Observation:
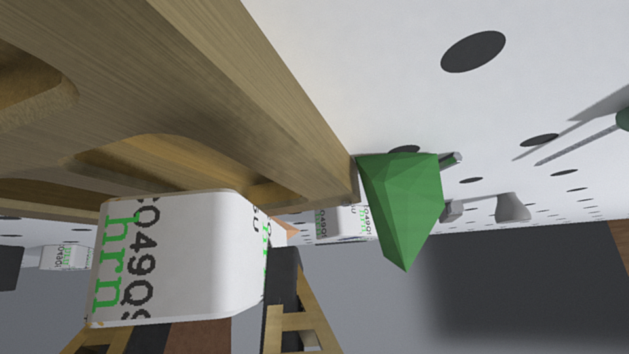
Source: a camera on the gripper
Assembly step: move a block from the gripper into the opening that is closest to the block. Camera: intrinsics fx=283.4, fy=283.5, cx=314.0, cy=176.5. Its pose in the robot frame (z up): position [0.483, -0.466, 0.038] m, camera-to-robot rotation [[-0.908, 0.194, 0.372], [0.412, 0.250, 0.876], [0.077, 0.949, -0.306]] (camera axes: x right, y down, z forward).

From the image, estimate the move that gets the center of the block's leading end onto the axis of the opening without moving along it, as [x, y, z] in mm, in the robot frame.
[1.8, -0.2, 0.0]

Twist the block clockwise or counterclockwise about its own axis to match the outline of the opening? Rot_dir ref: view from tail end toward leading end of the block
counterclockwise

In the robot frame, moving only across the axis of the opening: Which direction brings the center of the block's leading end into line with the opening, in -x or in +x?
+x

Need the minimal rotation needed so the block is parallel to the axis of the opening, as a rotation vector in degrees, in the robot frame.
[0, 0, 0]

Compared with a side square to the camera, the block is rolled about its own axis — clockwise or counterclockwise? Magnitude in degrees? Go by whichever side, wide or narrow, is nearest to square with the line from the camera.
20.6° counterclockwise

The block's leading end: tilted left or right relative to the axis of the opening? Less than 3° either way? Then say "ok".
ok
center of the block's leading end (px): (224, 219)
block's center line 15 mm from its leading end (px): (223, 278)
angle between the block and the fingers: 25.7°
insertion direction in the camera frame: [-0.08, -0.95, 0.31]
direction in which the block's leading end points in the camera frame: [-0.08, -0.95, 0.31]
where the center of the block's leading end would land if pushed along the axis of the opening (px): (225, 188)
